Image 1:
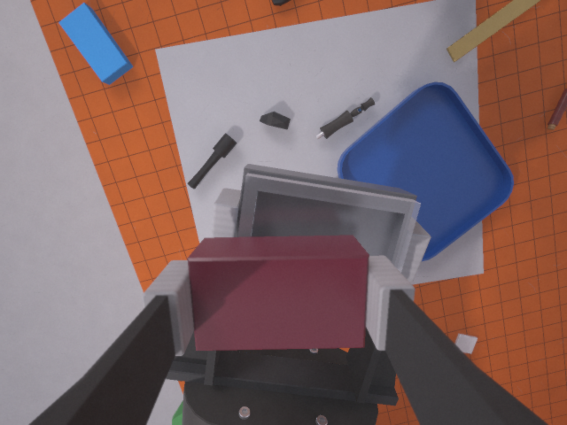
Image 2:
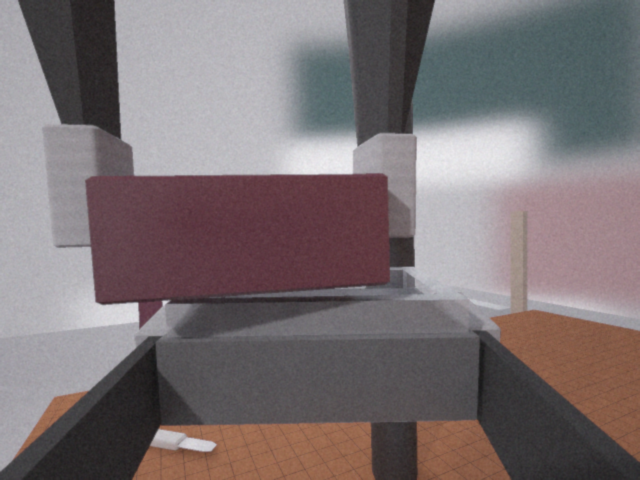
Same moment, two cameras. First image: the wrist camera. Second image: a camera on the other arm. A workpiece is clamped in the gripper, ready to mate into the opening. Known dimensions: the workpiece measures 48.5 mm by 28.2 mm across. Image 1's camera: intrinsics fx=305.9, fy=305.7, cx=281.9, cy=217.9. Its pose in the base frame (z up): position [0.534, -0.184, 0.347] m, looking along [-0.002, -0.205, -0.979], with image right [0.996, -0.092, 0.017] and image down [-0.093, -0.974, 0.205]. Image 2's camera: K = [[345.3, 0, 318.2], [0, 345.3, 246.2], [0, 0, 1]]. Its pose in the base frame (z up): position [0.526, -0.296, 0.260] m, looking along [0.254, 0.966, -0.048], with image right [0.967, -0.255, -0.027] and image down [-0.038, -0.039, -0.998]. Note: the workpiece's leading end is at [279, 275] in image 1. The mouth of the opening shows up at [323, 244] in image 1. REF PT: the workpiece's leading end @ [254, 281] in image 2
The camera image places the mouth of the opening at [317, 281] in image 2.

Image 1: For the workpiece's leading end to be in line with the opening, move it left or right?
right

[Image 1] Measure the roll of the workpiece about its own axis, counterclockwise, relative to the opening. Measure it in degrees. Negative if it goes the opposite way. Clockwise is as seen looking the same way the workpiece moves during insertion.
10.2

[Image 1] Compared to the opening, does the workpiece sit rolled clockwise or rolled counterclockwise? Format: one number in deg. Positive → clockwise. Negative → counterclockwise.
-10.2

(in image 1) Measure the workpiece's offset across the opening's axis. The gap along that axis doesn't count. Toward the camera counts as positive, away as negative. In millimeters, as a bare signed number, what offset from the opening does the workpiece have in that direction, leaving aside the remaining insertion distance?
-7.0

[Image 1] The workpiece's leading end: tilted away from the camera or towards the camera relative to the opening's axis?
away

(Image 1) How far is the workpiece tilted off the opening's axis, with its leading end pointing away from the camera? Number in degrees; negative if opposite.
2.2

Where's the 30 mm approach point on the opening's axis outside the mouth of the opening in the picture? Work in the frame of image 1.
[341, 285]

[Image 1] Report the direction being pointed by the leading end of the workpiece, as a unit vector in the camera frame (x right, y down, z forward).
[0.00, -0.23, 0.97]

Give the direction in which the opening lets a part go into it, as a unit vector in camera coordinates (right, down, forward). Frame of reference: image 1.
[-0.02, -0.26, 0.97]

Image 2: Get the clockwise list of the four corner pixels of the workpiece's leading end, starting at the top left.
[102, 305], [151, 278], [346, 267], [385, 285]

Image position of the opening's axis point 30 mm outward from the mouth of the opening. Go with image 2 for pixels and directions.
[315, 156]

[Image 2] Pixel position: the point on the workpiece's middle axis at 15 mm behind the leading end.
[250, 209]

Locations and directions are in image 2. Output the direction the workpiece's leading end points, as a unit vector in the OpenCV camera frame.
[0.04, 1.00, 0.07]

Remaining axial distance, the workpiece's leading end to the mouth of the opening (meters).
0.0028 m

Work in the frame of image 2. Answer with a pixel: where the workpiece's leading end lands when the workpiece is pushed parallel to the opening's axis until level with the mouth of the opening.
[254, 294]

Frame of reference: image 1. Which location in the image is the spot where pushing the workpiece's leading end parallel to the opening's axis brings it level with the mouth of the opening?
[279, 272]
